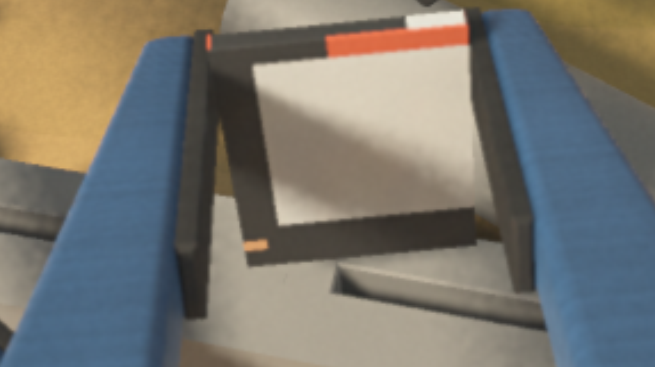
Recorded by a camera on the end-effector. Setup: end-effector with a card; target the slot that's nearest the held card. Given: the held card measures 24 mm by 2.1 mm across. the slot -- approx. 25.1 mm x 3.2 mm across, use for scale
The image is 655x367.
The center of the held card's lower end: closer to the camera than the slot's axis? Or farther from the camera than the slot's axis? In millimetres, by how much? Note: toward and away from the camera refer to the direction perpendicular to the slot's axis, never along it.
Farther, 1.3 mm
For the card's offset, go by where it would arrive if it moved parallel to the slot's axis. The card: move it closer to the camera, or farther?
Closer
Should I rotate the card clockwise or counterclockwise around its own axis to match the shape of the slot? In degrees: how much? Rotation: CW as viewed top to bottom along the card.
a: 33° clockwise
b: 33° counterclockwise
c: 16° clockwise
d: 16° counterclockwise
c
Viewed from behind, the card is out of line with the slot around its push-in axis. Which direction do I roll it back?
Clockwise
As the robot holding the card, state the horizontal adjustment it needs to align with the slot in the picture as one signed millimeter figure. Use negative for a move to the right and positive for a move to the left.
-9.1 mm
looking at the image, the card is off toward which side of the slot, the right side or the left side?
the left side
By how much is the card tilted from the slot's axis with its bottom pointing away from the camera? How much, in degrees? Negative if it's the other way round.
-6
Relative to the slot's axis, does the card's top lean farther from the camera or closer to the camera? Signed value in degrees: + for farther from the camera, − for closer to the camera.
6
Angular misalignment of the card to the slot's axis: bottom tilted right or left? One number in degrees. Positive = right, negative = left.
2
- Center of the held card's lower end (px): (361, 249)
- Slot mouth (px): (449, 298)
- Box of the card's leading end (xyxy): [247, 230, 476, 268]
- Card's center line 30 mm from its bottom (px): (338, 44)
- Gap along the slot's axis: 7.9 mm
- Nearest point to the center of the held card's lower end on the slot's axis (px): (449, 258)
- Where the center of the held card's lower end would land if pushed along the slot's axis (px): (364, 289)
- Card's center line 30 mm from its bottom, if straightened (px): (347, 69)
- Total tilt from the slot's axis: 6°
